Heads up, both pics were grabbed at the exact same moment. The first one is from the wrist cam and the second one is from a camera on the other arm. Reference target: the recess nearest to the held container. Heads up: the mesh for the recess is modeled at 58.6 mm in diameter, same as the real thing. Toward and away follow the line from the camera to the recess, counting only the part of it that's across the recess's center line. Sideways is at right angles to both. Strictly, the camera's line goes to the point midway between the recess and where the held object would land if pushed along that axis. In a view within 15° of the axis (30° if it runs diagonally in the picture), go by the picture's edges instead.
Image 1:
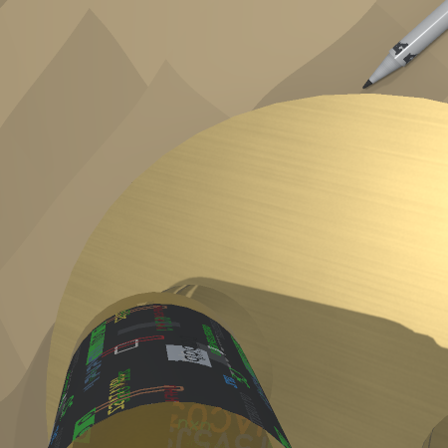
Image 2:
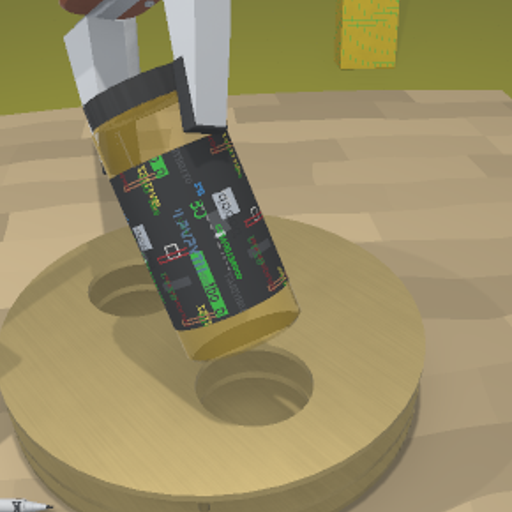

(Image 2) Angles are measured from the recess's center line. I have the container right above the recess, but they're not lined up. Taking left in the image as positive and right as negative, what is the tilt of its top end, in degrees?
22°
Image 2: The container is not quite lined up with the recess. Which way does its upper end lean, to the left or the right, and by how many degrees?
To the left, 22°
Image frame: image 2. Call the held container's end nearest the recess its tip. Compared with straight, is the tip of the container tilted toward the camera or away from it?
The tip is tilted 25° toward the camera.
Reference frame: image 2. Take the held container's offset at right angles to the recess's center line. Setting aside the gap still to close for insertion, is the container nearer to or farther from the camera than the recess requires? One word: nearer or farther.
nearer
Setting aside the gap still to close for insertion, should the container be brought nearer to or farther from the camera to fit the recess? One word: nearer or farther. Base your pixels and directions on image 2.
farther
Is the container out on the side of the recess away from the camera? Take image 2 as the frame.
No
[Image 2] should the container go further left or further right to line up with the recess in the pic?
further right
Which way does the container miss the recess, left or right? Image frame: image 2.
left
